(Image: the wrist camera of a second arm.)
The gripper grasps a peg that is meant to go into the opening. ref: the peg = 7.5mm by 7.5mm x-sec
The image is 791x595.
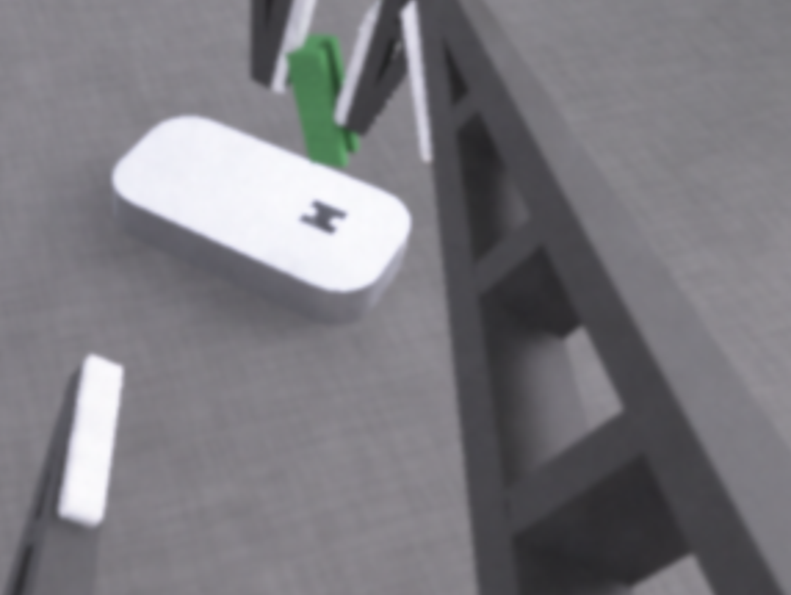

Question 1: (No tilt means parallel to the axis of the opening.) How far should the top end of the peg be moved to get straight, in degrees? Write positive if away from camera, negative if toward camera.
-7°

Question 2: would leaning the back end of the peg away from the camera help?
no

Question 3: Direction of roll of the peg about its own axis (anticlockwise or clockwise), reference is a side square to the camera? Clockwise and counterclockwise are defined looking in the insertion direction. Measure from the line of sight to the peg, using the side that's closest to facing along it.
Clockwise

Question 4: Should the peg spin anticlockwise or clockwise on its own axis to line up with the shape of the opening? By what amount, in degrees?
Hard to tell from this view: probably between 17° clockwise and 11° anticlockwise. I'd look again from closer, or from another side.

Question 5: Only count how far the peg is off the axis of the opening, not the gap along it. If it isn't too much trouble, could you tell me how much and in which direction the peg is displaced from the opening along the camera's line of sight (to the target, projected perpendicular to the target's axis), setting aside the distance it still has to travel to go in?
4.2 mm toward the camera

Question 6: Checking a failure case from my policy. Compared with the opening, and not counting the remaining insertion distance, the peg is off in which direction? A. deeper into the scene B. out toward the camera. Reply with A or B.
B

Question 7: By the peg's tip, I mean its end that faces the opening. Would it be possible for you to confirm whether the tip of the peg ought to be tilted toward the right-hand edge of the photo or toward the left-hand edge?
It ought to be tilted toward the left-hand edge.

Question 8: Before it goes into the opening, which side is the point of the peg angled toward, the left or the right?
It's angled toward the right.

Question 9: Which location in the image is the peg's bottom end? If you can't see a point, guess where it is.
[334, 155]

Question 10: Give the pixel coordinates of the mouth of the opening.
[323, 216]

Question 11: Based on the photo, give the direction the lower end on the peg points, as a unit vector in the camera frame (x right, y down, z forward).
[0.23, 0.82, 0.52]

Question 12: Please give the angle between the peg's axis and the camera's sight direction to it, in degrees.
59°

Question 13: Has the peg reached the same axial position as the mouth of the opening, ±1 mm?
No

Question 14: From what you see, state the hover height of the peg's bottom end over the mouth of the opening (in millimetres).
20.8 mm

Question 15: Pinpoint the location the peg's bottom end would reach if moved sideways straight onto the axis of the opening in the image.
[334, 142]

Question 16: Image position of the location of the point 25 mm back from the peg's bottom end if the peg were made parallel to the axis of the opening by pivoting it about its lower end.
[350, 53]

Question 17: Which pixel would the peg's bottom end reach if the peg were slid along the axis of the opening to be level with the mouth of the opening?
[323, 230]
